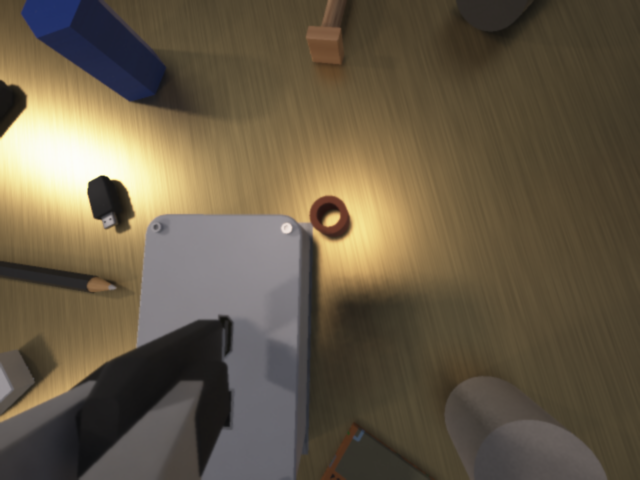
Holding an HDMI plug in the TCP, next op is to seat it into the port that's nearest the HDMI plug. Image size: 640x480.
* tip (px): (218, 345)
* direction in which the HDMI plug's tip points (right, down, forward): [0.00, 0.09, 1.00]
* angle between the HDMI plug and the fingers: 14 degrees
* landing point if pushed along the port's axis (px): (227, 339)
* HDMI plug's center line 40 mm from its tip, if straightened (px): (122, 407)
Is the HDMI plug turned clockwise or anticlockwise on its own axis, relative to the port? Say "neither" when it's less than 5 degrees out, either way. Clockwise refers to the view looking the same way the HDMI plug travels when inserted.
neither
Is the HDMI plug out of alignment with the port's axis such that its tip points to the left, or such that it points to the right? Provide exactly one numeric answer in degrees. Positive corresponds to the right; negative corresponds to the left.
-4
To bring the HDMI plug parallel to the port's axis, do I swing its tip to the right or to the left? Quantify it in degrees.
right, 4 degrees
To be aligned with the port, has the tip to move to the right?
no
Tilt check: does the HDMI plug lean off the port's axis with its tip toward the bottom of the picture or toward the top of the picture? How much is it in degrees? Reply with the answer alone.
0 degrees
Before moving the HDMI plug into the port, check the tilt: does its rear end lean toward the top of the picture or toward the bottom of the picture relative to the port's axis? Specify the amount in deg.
0 degrees
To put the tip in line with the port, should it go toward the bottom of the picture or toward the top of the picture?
up
